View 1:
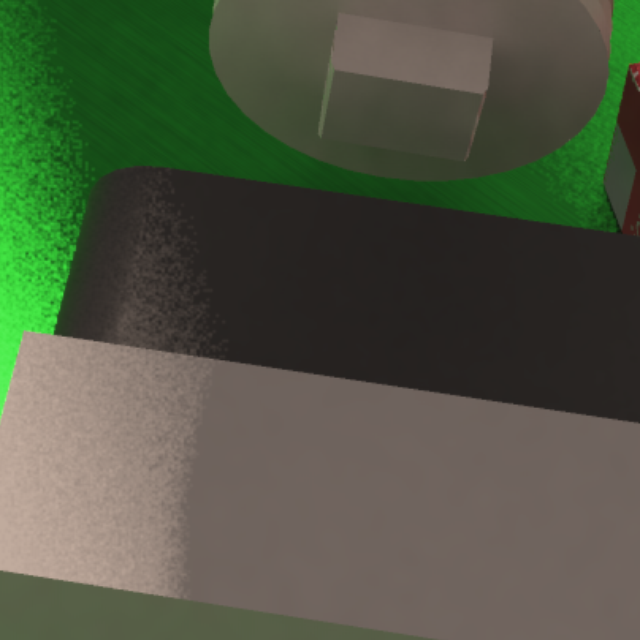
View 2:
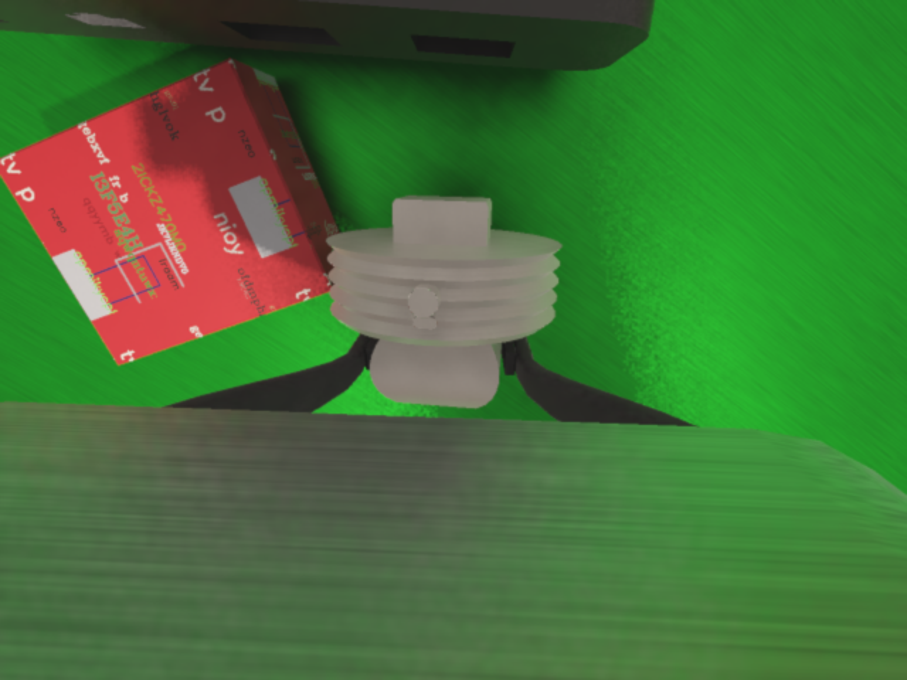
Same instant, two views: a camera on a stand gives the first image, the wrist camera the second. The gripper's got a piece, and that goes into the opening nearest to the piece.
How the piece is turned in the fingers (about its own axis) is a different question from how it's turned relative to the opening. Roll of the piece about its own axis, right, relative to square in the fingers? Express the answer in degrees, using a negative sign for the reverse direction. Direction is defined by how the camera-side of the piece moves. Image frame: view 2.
-5.1
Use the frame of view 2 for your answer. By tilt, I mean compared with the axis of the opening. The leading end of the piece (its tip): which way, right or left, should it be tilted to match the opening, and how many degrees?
Right, 2.6°
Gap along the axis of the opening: 29 mm
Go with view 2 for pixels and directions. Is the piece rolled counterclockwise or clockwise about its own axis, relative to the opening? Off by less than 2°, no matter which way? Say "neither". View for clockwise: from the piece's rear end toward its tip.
Counterclockwise
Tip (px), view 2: [444, 198]
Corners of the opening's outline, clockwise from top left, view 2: [409, 34], [516, 41], [510, 58], [417, 51]
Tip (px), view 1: [400, 116]
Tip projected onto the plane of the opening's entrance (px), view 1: [365, 305]
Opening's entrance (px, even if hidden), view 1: [350, 316]
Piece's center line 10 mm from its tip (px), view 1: [408, 55]
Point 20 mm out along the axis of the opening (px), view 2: [456, 153]
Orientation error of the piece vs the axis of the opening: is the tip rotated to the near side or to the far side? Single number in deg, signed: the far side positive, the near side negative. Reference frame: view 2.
0.2
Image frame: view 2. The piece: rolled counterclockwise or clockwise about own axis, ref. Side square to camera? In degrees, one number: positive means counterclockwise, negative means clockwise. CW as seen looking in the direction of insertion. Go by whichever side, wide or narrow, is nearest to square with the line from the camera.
7.9
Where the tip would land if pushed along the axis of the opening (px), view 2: [454, 43]
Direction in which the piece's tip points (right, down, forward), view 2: [0.02, -0.94, -0.34]
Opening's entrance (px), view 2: [463, 47]
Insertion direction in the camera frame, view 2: [0.07, -0.94, -0.34]
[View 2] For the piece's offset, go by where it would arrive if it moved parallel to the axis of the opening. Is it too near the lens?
Yes
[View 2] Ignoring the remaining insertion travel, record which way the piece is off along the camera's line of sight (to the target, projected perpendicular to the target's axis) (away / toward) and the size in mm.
Toward, 3 mm
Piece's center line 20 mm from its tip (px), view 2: [443, 288]
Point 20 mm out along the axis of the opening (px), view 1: [374, 186]
